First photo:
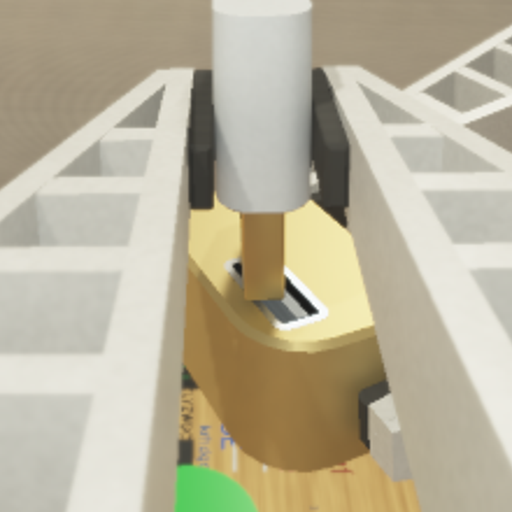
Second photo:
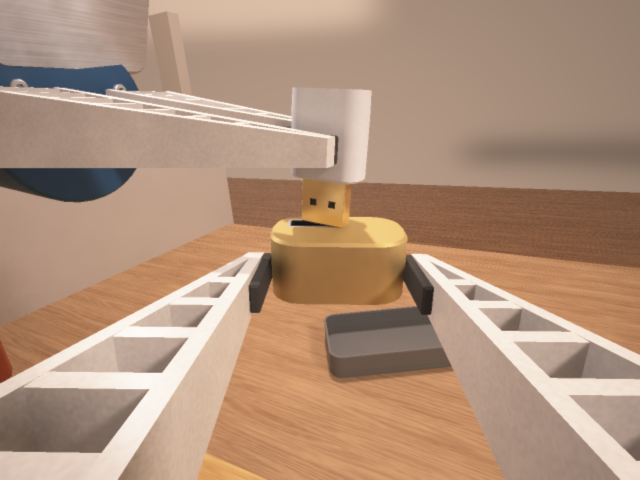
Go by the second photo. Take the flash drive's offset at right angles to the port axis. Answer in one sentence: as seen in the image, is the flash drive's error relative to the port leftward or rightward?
Its error is rightward.

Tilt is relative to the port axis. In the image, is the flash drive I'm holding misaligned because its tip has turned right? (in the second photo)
No

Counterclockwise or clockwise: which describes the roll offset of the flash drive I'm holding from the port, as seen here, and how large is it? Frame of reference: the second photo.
Clockwise, 25°.
